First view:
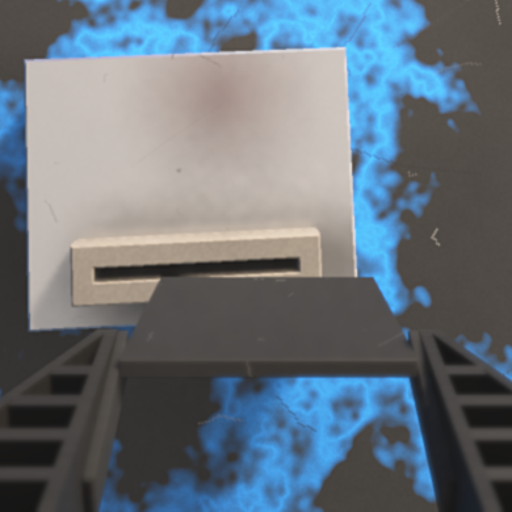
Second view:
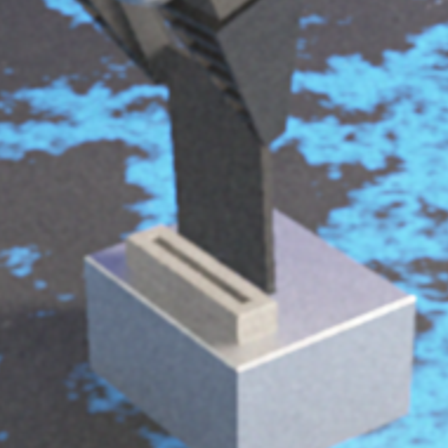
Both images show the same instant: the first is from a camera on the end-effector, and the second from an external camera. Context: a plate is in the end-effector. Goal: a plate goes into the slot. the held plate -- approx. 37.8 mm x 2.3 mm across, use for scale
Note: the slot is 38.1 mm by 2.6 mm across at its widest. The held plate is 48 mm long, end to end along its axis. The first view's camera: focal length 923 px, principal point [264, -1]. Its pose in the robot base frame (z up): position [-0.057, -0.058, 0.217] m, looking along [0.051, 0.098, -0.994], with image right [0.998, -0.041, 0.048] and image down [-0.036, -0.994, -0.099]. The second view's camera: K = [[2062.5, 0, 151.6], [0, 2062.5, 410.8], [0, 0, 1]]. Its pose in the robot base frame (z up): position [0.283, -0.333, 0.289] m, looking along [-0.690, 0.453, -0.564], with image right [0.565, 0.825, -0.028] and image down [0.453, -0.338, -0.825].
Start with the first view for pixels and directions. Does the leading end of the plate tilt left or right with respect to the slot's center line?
right
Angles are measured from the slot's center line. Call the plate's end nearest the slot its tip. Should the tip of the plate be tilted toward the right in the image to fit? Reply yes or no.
no
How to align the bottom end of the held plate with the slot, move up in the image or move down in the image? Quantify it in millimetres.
0.9 mm up
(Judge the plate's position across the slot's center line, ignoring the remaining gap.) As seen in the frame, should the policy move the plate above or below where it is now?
Above
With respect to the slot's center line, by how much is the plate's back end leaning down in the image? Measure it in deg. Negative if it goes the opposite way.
1
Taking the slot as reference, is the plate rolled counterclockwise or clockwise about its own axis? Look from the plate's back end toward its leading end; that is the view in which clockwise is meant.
clockwise
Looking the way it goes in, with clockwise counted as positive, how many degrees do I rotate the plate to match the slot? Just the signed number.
-2
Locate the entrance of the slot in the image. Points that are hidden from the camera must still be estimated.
[196, 270]
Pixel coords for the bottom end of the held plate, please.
[267, 283]
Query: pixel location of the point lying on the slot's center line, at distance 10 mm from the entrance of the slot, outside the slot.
[195, 281]
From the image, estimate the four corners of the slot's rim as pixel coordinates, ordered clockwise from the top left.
[93, 268], [298, 257], [299, 272], [93, 282]
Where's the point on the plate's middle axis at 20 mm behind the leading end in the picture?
[267, 311]
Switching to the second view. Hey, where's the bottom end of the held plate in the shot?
[225, 263]
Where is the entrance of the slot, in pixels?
[199, 268]
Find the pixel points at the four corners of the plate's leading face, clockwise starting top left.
[177, 235], [185, 232], [276, 293], [268, 297]
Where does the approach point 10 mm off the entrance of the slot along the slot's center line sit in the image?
[198, 231]
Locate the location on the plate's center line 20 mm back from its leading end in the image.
[221, 185]
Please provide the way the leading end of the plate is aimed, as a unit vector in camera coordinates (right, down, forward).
[0.07, 0.84, 0.54]
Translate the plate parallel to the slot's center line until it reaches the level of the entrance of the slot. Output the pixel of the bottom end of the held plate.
[225, 292]
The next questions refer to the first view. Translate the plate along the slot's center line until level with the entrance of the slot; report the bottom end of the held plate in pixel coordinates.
[265, 274]
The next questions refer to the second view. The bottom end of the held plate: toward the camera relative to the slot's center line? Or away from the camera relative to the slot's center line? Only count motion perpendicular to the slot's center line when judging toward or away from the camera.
toward
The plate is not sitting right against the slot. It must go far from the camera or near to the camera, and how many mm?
Far from the camera, by 11.1 mm.
